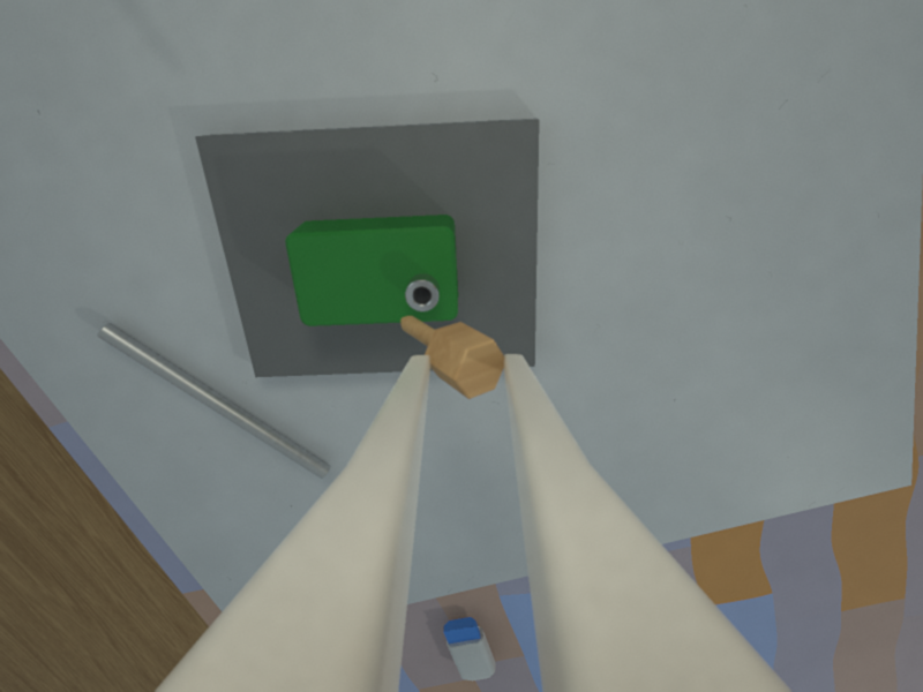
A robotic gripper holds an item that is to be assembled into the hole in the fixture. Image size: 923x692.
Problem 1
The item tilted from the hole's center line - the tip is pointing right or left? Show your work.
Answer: Tip at (404,320)
30 mm back along its center line: (448,349)
If it were straight, that would be at (394,359)
The difference has a component of 50.9 px right
At about 3.22 px/mm, that's 50.9 / 3.22 = 15.8 mm
Its tail end leans asin(15.8 / 30) = 32° that way, so its tip points left
Answer: Left
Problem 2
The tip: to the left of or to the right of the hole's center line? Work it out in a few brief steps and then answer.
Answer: Tip at (404,320), hole at (421,296)
Gap along the axis ≈ 24.6 mm
Pushed straight in, it lands at (410,296)
Its miss has a component of 11.2 px left
Scale that way ≈ 2.51 px/mm
Offset = 11.2 / 2.51 = 4.5 mm
Answer: Left
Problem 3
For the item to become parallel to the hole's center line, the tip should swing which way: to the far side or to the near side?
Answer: Near side
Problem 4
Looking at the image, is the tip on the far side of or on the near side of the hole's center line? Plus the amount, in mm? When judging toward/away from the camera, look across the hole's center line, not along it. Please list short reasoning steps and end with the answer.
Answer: Tip at (404,320), hole at (421,296)
Gap along the axis ≈ 24.6 mm
Pushed straight in, it lands at (410,296)
Its miss has a component of 2.9 px to the far side
Scale that way ≈ 2.33 px/mm
Offset = 2.9 / 2.33 = 1.2 mm
Answer: Far side, 1.2 mm
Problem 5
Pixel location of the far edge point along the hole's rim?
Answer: (419,304)
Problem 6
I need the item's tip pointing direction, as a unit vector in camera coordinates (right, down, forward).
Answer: [-0.55, -0.33, 0.77]
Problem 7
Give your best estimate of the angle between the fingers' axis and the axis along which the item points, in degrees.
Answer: 34°
